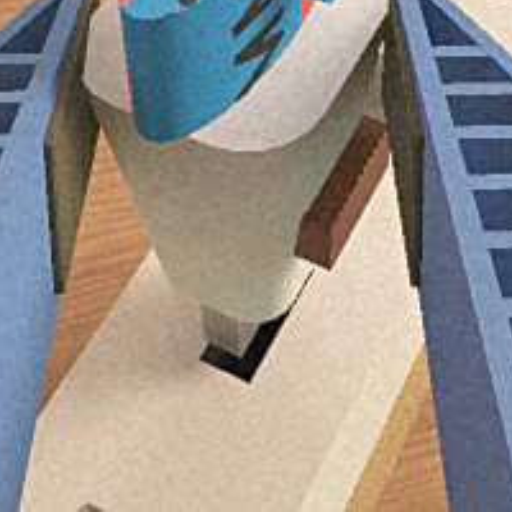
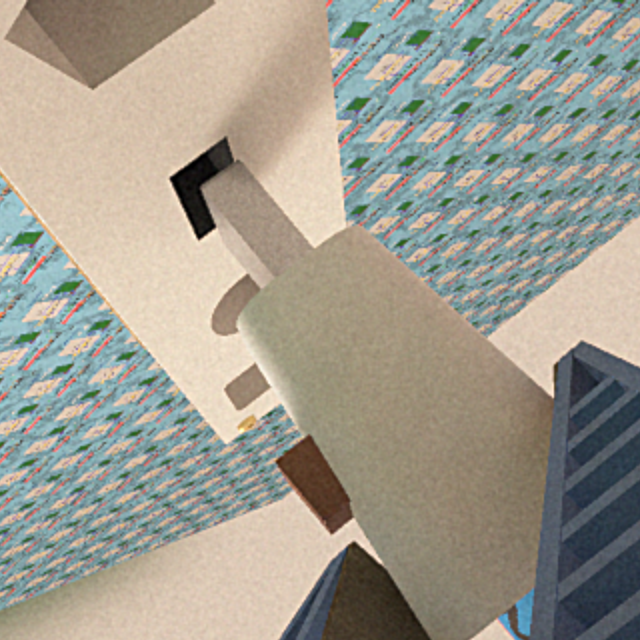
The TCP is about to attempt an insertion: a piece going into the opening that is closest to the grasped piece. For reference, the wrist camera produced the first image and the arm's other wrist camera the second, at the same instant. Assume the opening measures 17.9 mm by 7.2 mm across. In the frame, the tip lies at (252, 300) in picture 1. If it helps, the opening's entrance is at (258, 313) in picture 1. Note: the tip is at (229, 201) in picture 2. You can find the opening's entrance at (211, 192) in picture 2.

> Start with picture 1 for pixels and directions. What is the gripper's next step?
It's lined up and straight, so push it straight in.
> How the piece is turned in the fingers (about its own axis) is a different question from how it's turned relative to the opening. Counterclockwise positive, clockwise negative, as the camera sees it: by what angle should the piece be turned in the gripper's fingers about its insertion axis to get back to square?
28°
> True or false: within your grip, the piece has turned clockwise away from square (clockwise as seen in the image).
True
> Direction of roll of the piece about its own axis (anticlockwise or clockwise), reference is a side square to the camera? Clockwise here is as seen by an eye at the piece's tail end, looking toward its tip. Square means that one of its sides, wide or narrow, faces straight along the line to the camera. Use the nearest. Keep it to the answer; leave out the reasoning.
clockwise
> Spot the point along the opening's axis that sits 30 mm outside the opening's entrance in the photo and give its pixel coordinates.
(252, 164)
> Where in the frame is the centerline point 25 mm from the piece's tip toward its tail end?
(246, 177)
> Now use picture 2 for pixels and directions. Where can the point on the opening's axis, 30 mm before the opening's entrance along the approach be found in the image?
(389, 408)
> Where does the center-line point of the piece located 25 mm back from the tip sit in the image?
(378, 380)
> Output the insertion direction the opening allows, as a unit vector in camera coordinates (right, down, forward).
[-0.64, -0.77, -0.01]
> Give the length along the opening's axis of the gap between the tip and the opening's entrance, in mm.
1.9
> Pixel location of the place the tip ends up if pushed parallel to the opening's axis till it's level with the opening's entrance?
(218, 188)
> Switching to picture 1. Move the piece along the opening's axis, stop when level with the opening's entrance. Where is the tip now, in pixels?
(252, 309)
